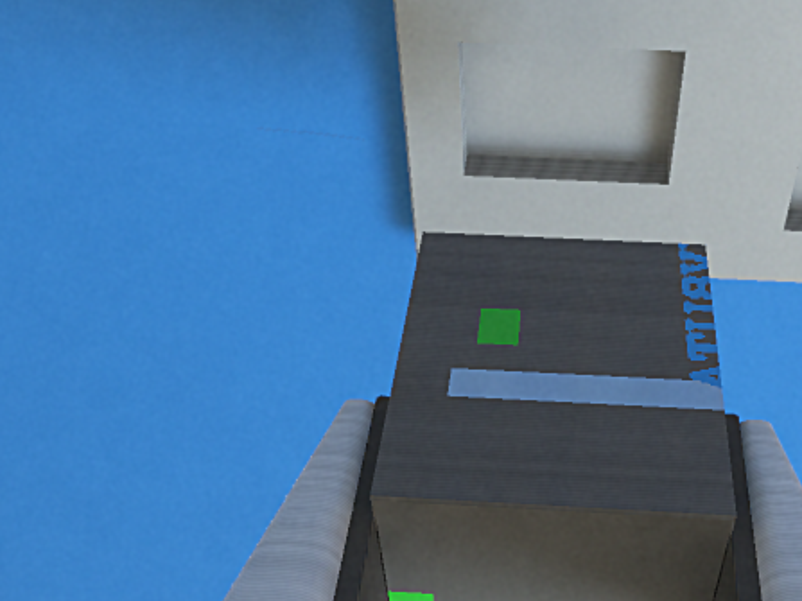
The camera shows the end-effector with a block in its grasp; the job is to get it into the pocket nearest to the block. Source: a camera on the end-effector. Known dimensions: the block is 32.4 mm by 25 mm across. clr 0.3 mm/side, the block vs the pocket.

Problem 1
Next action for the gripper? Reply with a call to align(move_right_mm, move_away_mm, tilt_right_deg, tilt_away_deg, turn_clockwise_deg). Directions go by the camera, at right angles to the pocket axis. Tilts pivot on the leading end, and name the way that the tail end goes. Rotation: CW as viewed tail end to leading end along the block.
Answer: align(0.0, 0.2, 0, 0, 0)
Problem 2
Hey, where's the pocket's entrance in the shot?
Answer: (568, 117)
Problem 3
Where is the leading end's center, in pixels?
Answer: (560, 309)
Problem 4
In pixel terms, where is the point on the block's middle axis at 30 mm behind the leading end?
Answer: (550, 537)
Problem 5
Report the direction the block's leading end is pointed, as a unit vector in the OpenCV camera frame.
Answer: [0.05, -0.63, 0.77]
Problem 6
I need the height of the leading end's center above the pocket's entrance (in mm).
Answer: 39.1 mm
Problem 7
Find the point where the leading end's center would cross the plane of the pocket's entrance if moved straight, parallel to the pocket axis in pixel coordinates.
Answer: (568, 115)
